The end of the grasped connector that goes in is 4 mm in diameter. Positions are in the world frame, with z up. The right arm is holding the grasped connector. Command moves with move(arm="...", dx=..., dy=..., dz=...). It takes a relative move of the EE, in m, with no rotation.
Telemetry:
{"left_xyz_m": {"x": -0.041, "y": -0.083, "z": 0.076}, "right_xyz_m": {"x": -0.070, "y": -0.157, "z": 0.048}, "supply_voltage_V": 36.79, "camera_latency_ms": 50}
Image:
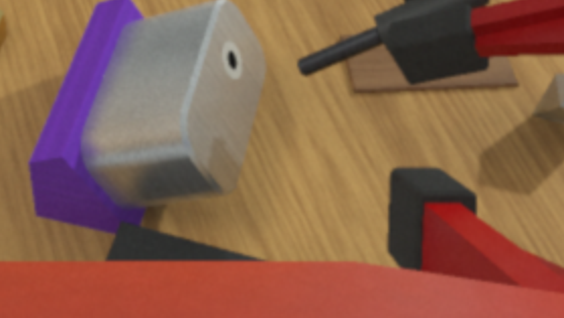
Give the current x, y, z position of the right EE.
{"x": -0.070, "y": -0.157, "z": 0.048}
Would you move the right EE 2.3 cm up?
move(arm="right", dx=0.000, dy=0.000, dz=0.023)
